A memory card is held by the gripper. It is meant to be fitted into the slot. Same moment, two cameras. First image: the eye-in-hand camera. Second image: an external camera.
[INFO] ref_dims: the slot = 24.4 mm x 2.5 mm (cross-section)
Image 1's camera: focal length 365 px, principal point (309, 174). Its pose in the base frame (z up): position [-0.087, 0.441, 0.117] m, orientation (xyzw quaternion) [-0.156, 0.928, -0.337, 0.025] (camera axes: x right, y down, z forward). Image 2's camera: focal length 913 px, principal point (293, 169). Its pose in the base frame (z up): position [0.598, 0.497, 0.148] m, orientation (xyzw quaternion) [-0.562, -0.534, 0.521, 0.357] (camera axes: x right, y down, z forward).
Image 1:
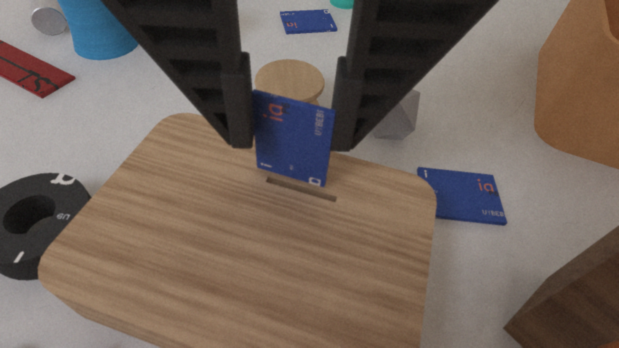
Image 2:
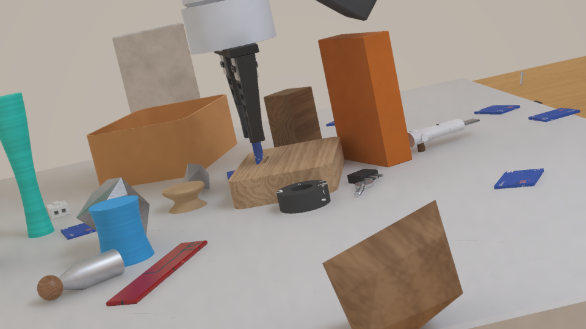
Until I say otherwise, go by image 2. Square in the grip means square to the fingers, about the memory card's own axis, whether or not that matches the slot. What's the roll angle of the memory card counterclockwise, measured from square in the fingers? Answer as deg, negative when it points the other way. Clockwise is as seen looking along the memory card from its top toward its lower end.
-19
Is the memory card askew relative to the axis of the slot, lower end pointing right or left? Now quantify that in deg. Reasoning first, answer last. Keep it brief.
Lower end at (260, 160)
10 mm back along its center line: (257, 147)
If it were straight, that would be at (257, 147)
The difference has a component of 0.0 px left
At about 1.34 px/mm, that's 0.0 / 1.34 = 0.0 mm
Its top leans asin(0.0 / 10) = 0° that way
Answer: 0 deg
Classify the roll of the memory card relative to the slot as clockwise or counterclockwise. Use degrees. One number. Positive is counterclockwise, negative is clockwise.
0
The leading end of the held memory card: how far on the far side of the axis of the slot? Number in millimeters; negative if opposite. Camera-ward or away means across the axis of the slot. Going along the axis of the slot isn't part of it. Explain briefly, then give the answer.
Image 2: lower end at (260, 160), slot at (266, 159)
Image 1: lower end at (291, 175), slot at (301, 189)
Let g be the gap along the axis, d the offset away from image 2's camera, and s the offset to the right in image 2
s ≈ -4.6 mm
In image 2 it looks 0.0 mm out along the axis: 0.98 g + 0.19 d = 0.0
In image 1 it looks -3.7 mm across the axis (right is positive): 1.0 d - 0.08 s = -3.7
Solving: g = 0.8 mm, d = -4.1 mm
Answer: -4.1
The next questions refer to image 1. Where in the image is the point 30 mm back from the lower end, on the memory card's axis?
(293, 107)
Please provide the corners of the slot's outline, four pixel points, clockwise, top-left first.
(268, 176), (337, 196), (335, 202), (265, 181)
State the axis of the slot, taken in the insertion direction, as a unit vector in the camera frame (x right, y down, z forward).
[-0.06, 0.63, 0.77]
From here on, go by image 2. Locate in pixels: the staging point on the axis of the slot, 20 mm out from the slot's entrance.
(260, 133)
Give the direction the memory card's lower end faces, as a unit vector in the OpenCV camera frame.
[0.20, 0.96, 0.20]
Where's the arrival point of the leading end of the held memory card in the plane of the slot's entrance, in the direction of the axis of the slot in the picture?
(260, 161)
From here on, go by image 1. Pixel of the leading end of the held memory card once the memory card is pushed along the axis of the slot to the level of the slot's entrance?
(291, 177)
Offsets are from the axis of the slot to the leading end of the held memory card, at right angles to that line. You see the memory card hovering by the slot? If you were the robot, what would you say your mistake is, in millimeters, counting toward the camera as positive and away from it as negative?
-5.0 mm
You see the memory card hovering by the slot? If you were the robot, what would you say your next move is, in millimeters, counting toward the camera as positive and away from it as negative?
+5.0 mm
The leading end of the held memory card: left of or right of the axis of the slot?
Left
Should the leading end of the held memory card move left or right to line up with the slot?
Right
